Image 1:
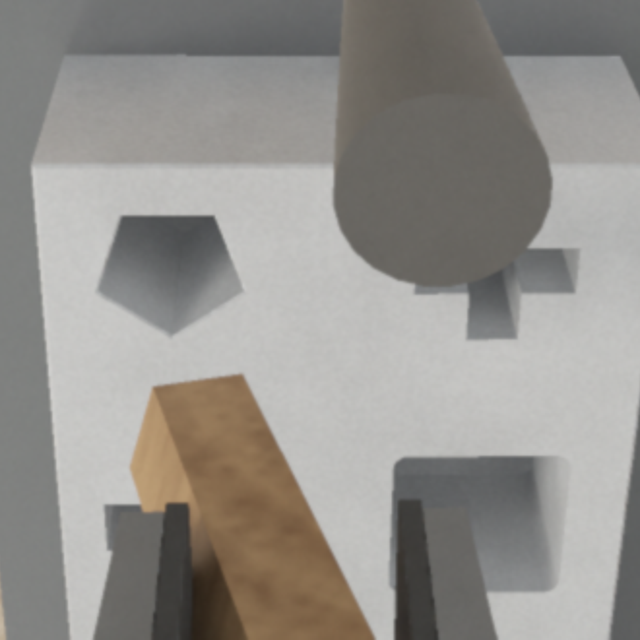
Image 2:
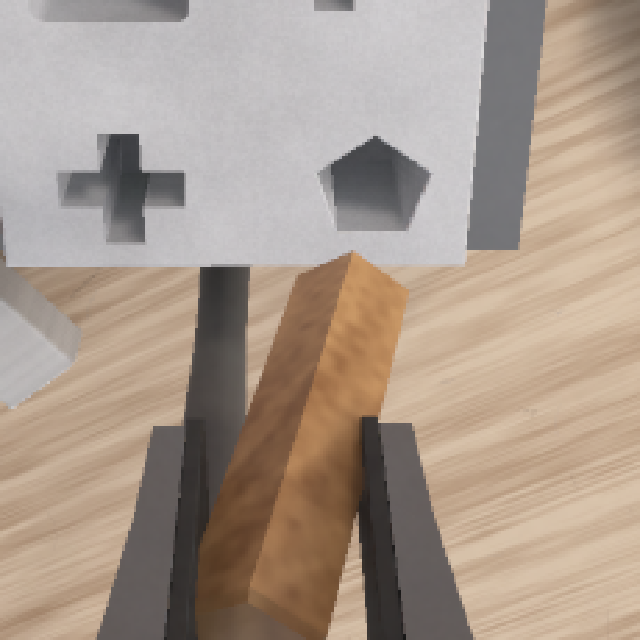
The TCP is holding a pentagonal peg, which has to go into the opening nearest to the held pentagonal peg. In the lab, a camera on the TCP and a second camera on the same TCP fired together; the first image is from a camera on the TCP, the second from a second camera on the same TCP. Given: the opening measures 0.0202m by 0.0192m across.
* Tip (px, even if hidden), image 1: (199, 431)
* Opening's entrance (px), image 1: (170, 271)
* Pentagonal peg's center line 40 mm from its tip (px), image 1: (281, 631)
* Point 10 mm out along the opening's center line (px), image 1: (165, 311)
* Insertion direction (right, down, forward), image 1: [-0.02, -0.47, 0.88]
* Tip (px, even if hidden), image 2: (354, 292)
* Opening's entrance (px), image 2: (373, 189)
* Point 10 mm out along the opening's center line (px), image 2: (377, 218)
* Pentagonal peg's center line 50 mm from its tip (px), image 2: (273, 565)
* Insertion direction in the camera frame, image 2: [-0.02, -0.47, 0.88]
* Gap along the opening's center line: 34.3 mm
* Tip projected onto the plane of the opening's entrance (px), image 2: (342, 185)
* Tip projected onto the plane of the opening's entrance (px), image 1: (210, 277)
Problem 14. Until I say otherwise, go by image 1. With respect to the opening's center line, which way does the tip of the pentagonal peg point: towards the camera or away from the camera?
Away
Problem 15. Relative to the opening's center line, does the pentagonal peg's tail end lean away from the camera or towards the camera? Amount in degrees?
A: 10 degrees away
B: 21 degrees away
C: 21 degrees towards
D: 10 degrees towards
D
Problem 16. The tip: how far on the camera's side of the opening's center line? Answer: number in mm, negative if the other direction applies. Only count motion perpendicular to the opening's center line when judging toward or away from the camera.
-0.4
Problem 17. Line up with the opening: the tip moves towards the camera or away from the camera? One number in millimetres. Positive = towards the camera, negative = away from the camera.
+0.4
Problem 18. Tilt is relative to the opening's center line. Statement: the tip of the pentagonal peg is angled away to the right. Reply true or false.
false
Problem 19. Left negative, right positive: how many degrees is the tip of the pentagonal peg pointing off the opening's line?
-13°
